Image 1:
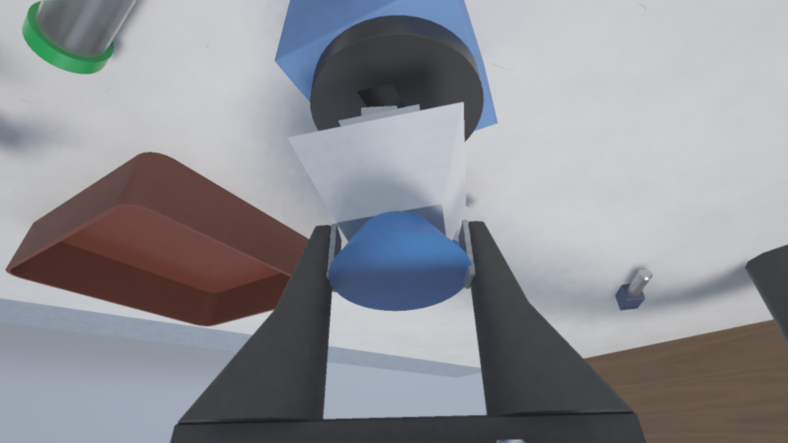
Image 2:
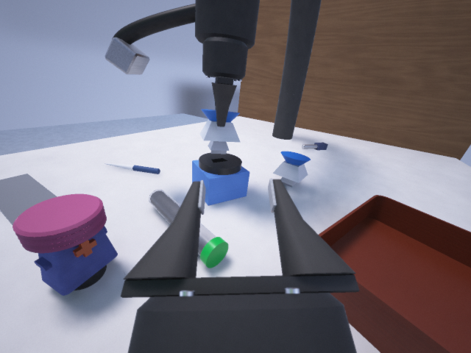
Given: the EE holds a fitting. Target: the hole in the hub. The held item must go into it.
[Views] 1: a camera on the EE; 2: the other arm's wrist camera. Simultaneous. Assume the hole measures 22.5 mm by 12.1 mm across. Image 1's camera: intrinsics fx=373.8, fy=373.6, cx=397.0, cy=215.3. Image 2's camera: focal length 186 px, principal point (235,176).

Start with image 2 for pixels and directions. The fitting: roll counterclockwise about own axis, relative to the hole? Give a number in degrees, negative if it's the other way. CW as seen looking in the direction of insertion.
-15

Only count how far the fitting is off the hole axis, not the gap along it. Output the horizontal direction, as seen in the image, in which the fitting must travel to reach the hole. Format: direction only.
right

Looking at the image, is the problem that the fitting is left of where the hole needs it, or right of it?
It's left of it.

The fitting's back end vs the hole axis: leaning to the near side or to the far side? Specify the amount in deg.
5° to the far side

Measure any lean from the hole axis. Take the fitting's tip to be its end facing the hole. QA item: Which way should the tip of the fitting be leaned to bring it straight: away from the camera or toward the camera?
The tip should be leaned 5° away from the camera.

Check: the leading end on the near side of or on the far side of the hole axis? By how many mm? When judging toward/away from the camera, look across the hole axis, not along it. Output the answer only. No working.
1 mm to the near side

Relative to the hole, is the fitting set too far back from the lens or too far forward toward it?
Too far forward toward the lens, 1 mm.

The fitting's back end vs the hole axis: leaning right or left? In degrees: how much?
0°
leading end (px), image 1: (384,127)
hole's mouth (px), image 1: (387,109)
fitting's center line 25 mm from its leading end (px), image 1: (391,188)
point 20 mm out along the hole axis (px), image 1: (388,151)
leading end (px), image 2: (217,152)
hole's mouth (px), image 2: (218,160)
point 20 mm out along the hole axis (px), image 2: (219,146)
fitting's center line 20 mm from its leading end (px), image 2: (218,138)
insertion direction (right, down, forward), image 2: [-0.10, 0.89, 0.44]
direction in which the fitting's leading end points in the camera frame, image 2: [-0.10, 0.92, 0.37]
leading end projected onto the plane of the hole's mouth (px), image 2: (217,160)
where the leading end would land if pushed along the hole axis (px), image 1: (384,104)

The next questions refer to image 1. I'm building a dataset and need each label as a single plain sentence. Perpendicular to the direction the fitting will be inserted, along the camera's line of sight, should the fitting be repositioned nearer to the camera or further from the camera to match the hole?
It should be repositioned further from the camera.

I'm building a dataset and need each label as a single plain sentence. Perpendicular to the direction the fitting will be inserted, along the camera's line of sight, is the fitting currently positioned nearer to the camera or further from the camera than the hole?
It is positioned nearer to the camera.
